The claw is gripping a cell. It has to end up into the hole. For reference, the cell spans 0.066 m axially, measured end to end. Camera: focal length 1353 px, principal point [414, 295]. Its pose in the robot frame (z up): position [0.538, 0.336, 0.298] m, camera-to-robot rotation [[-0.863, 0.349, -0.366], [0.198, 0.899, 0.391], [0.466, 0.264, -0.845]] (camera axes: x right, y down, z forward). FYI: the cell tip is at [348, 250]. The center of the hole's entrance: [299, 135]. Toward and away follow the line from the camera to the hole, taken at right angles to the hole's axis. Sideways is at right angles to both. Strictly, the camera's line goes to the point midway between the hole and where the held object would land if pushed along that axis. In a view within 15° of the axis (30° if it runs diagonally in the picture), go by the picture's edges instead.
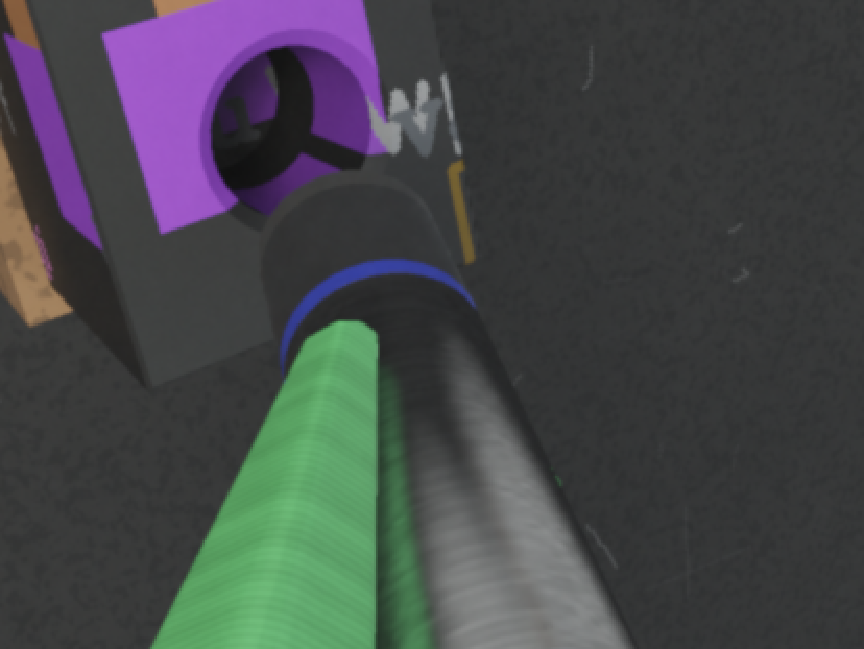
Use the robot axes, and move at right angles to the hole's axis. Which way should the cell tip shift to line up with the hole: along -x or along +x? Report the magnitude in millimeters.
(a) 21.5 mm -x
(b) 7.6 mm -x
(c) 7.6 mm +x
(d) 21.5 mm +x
b
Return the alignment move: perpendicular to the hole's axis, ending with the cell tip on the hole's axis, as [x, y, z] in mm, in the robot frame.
[-7.6, -5.2, 0.0]
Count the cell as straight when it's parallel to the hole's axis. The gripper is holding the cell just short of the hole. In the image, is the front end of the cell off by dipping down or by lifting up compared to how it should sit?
up
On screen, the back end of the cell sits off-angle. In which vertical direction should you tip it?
Up
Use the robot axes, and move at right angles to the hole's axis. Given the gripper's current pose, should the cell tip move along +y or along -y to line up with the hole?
-y
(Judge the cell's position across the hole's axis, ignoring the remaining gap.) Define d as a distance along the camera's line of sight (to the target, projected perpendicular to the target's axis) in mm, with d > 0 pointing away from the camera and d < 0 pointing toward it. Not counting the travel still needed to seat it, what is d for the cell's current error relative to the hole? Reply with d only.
-2.1
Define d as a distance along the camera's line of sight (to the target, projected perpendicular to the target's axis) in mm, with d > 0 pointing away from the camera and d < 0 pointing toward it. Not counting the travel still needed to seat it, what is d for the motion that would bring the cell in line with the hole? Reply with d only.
2.1
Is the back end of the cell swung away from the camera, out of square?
No
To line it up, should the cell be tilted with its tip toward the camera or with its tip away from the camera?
Tilt it 7° with its tip toward the camera.
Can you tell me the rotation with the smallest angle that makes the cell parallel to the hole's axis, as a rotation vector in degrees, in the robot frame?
[10, -18, 0]
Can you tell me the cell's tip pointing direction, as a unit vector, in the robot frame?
[-0.30, -0.17, -0.94]
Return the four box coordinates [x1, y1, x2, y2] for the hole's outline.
[216, 47, 377, 221]
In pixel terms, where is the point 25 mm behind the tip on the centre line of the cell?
[397, 391]
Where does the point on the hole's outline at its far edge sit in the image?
[368, 170]
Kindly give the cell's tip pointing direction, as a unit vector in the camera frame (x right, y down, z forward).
[-0.21, -0.51, 0.84]
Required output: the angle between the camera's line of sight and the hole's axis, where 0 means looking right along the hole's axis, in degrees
25 degrees
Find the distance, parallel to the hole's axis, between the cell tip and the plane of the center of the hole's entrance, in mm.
26.6 mm
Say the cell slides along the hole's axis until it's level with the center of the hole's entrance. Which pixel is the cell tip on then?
[252, 197]
